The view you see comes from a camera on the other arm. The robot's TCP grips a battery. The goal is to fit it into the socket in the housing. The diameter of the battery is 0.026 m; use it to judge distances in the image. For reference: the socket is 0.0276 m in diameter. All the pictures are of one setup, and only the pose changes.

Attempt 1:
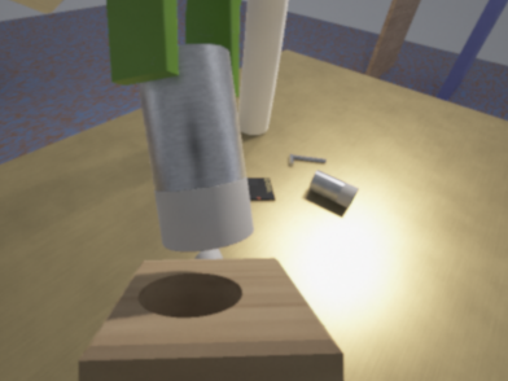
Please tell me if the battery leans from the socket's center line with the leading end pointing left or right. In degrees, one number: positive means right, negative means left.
7
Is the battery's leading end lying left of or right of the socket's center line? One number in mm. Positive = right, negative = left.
5.1
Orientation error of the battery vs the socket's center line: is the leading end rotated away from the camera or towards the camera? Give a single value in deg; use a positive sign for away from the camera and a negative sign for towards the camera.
2
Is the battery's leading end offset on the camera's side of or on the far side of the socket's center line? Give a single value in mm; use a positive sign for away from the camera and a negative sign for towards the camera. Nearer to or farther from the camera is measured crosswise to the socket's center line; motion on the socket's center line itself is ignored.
4.8
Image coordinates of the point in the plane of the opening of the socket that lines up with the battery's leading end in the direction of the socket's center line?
(209, 283)

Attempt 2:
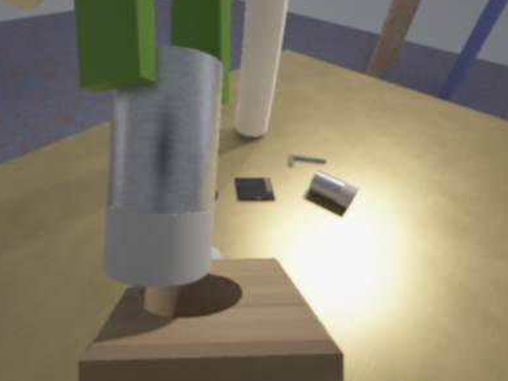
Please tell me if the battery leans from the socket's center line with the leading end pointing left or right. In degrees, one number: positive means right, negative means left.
-5
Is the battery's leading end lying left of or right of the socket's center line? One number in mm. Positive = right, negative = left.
-8.4
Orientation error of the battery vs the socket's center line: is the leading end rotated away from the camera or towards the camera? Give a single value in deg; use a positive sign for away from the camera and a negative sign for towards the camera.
2
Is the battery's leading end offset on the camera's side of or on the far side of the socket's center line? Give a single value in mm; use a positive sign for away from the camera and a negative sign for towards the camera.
-5.5
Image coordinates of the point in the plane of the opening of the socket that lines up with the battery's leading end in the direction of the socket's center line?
(158, 303)

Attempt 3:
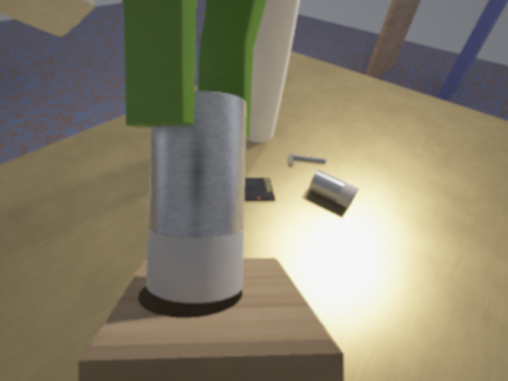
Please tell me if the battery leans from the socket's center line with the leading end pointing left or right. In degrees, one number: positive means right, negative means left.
-3
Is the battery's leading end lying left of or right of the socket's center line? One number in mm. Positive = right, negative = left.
1.1
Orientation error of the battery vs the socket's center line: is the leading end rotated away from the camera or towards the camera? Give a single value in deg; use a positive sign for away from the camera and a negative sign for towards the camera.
-1
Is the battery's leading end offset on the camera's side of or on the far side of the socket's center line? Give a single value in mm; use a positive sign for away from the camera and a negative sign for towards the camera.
1.7
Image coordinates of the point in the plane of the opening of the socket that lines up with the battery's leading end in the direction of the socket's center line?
(195, 288)

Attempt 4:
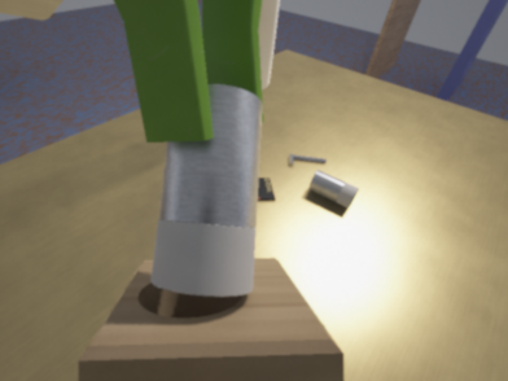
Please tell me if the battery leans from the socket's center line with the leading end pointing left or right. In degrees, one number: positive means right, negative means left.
-7
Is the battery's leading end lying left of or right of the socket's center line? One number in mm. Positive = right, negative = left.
2.9
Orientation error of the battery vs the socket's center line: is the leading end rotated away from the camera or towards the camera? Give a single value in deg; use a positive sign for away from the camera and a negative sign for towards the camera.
-12
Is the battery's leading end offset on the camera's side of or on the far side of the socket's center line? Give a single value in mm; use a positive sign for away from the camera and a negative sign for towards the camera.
-3.4
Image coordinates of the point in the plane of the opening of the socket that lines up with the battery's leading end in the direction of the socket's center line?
(202, 296)

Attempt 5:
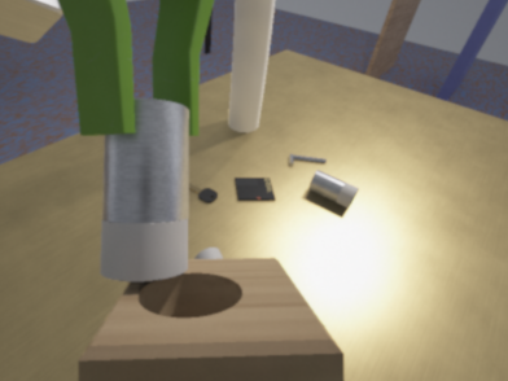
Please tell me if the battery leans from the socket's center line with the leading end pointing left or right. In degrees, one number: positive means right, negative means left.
-2
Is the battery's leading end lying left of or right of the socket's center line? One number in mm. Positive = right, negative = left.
-12.7
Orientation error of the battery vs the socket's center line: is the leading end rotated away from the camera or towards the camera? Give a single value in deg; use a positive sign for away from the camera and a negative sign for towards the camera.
-5
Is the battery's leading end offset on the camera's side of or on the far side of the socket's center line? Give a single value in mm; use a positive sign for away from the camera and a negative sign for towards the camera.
14.0
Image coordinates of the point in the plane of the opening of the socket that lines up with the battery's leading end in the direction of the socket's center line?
(145, 276)

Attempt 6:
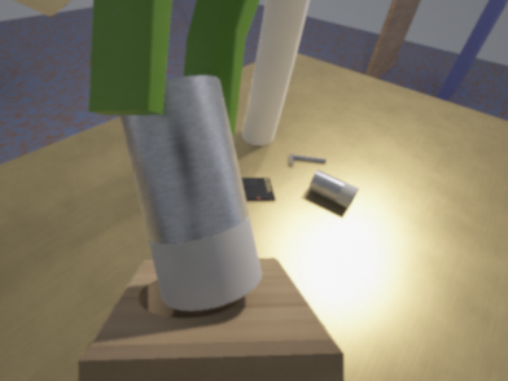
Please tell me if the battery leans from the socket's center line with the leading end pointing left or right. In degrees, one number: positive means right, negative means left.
11
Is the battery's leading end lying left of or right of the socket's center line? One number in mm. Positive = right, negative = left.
5.5
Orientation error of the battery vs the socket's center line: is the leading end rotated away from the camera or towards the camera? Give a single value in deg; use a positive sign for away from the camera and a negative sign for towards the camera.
1
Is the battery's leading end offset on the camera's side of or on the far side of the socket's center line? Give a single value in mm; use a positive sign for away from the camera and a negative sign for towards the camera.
-4.0
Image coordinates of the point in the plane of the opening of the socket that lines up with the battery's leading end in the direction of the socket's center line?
(212, 297)

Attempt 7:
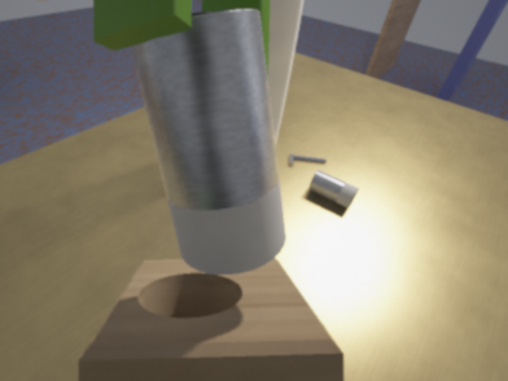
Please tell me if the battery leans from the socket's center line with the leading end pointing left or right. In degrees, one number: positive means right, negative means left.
9
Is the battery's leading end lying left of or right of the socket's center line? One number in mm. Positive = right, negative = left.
10.9
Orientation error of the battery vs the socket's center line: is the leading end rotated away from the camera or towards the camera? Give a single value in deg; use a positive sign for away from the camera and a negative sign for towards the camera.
18
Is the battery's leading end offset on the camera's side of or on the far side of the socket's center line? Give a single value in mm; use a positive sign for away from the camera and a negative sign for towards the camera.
-6.8
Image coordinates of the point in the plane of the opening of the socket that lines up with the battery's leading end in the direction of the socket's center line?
(233, 302)

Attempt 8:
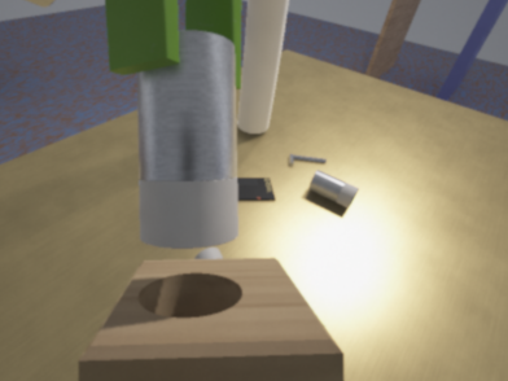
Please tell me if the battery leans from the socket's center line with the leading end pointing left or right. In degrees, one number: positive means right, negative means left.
0
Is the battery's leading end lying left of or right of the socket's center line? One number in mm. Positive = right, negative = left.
0.0
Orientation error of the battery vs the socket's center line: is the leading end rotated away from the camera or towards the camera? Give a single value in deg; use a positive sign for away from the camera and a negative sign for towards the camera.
0
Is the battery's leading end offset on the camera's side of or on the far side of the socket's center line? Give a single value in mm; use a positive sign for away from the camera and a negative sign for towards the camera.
0.0
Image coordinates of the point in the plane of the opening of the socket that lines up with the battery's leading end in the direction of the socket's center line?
(190, 291)
